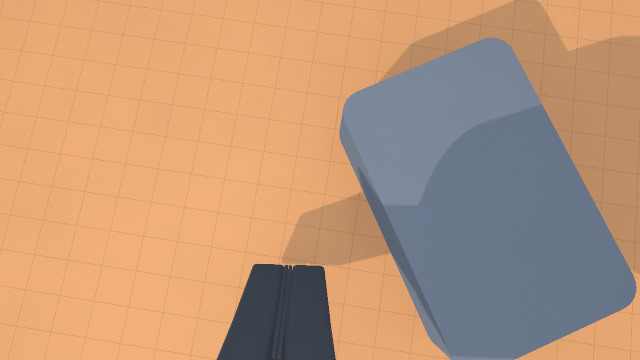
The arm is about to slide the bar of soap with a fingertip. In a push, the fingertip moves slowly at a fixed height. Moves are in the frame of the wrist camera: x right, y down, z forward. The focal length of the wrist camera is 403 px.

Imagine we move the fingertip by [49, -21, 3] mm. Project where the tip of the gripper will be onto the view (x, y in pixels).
[444, 208]

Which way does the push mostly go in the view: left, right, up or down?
right

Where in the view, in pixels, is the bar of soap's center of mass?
[468, 200]

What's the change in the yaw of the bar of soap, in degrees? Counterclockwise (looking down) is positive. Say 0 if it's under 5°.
0

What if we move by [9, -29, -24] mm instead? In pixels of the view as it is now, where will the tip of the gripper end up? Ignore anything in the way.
[318, 187]
